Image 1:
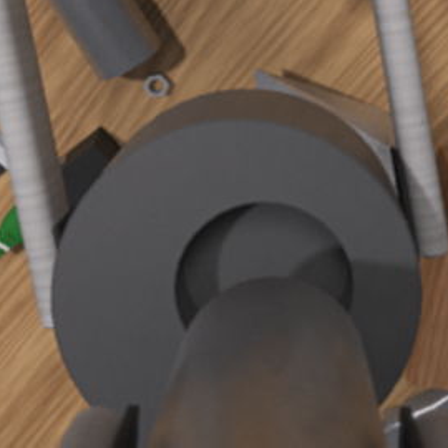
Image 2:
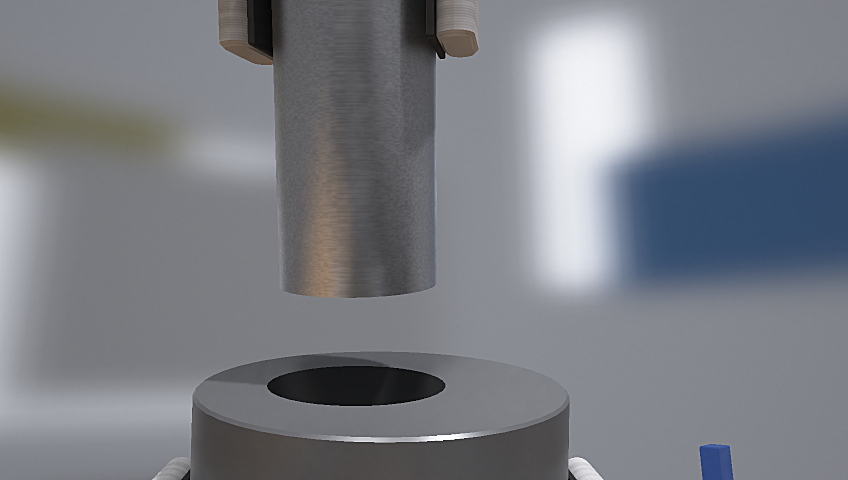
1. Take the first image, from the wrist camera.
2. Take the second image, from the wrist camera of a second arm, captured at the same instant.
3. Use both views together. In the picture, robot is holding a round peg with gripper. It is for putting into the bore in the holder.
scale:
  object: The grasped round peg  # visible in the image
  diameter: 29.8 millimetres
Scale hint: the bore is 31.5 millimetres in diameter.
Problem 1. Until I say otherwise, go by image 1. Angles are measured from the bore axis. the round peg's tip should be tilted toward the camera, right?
yes
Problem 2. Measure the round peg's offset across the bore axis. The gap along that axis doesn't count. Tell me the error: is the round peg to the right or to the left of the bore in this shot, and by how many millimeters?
To the right, 2.2 millimeters
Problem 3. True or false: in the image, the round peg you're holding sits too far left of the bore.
False
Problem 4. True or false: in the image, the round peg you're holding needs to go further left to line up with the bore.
True
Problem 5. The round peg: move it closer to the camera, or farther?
Closer
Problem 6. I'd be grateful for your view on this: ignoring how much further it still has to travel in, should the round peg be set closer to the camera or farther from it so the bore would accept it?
closer
